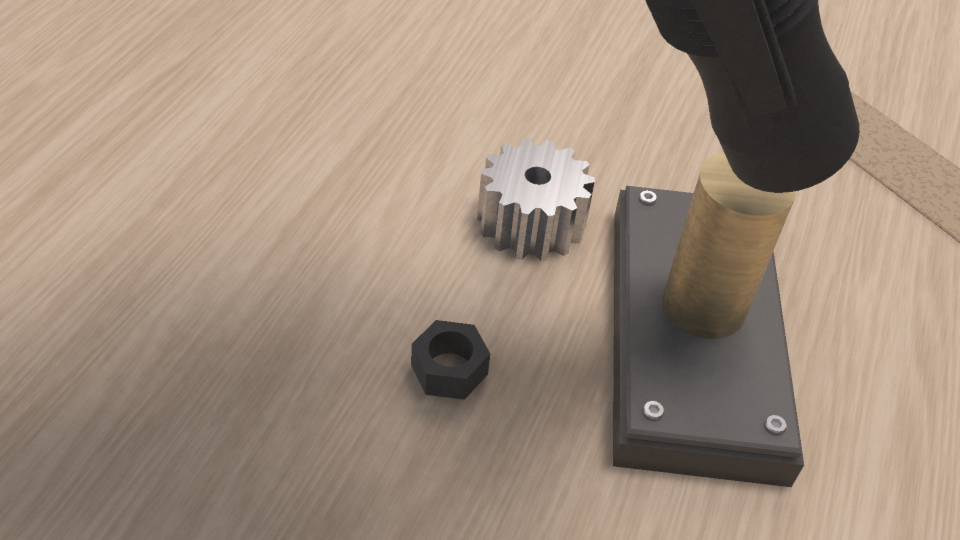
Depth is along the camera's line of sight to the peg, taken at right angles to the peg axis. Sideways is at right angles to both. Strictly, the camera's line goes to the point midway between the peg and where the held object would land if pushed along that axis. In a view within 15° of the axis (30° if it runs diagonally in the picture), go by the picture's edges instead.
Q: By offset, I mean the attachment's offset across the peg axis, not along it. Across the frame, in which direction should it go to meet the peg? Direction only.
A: left
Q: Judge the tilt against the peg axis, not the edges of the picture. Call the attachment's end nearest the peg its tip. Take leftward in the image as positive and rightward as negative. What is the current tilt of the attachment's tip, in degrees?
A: -24.5°
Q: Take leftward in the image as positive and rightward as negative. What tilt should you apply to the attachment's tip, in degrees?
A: 24.5°
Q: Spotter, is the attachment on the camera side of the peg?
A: Yes
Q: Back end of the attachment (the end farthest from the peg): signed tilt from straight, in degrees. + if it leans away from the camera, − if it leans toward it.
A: -19.8°
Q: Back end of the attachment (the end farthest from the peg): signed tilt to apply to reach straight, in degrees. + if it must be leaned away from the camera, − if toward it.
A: 19.8°
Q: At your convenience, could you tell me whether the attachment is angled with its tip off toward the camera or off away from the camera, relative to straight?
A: Away
